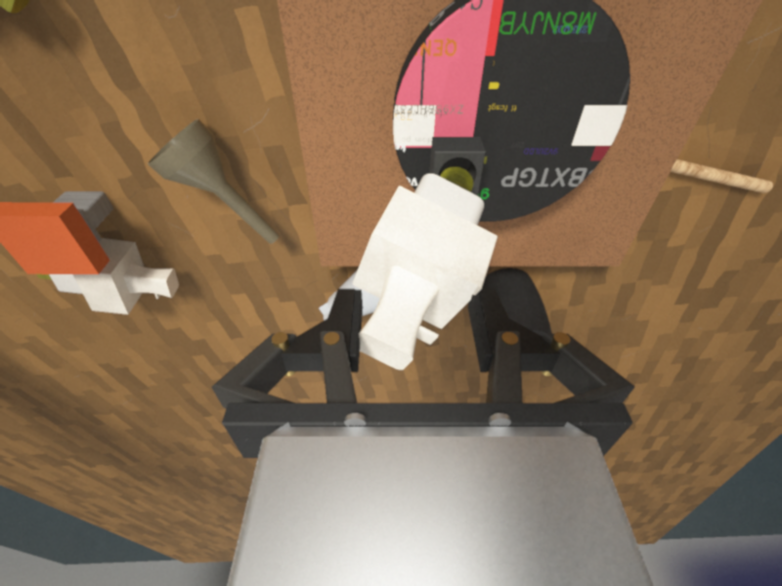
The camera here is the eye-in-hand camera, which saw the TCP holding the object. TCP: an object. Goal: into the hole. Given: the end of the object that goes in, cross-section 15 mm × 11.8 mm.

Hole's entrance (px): (457, 175)
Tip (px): (456, 180)
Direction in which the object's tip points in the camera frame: [0.36, -0.77, 0.53]
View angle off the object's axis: 40°
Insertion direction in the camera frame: [0.00, -0.70, 0.71]
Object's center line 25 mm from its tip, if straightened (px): (464, 212)
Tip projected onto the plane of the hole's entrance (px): (455, 175)
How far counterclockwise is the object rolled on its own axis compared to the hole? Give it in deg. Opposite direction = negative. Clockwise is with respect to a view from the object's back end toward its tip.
-19
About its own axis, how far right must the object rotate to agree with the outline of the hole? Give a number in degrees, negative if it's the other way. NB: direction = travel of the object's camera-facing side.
-19
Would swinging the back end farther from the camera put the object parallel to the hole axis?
No
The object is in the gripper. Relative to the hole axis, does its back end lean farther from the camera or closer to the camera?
Farther
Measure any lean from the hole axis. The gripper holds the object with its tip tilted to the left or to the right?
The tip is tilted to the right.
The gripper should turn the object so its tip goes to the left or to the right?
So the tip goes to the left.
